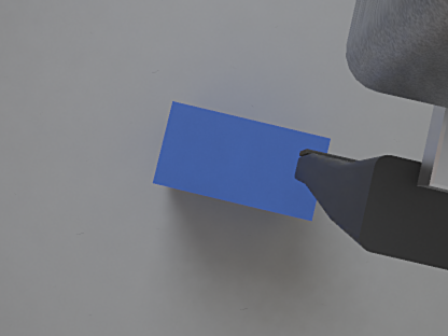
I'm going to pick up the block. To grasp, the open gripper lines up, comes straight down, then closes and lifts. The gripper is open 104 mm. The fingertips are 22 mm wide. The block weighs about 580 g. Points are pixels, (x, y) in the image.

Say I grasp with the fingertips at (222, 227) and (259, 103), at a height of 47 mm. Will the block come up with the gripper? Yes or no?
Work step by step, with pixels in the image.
Way in: clear.
The fingers overlap it by 46 mm from their tips.
Width at the pads: 60 mm
Once gripped, the pads press on it head-on.
Weight: about 580 g
Center of mass: (239, 163), 2 mm horizontally from the middle of where it's gripped
The pads can hold that.
Answer: Yes
